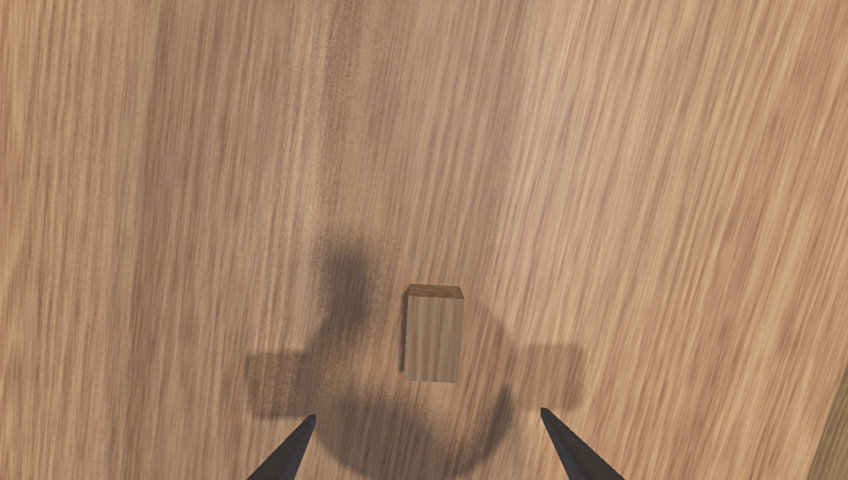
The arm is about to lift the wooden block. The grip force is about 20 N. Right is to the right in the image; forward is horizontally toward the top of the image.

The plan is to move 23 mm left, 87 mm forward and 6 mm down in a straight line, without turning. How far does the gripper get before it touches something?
All the way
